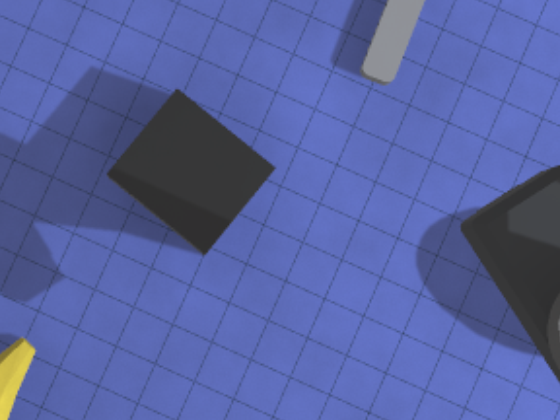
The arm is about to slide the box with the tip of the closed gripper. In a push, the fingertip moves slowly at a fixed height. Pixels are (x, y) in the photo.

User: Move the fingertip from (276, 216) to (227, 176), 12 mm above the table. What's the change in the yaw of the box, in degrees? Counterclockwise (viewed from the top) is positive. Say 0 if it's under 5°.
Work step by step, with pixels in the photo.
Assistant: In the photo, it goes mostly left.
The center of mass is at (191, 173).
The push's line passes above the center of mass.
Pushing left, above the center of mass, turns it counterclockwise.
Answer: 8
